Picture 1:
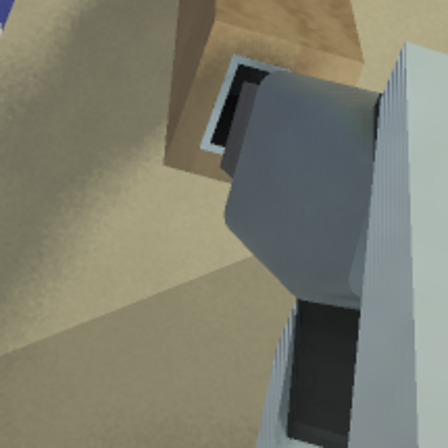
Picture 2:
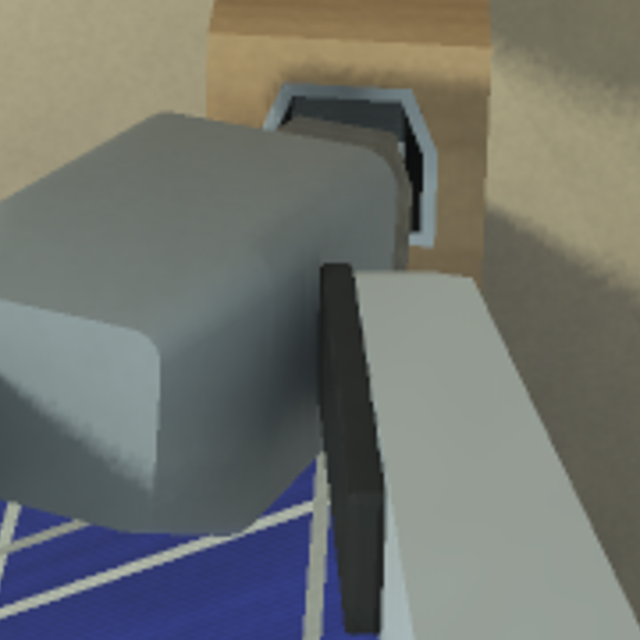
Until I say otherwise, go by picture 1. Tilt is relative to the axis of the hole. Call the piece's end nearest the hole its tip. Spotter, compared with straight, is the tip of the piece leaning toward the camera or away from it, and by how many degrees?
Away from the camera, 13.4°
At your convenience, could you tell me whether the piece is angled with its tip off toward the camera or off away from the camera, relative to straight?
Away
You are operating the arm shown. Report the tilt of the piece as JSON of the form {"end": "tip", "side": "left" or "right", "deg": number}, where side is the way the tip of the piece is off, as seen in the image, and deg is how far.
{"end": "tip", "side": "left", "deg": 16.4}
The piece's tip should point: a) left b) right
b
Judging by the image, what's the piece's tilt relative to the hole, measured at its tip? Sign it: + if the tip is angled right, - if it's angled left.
-16.4°
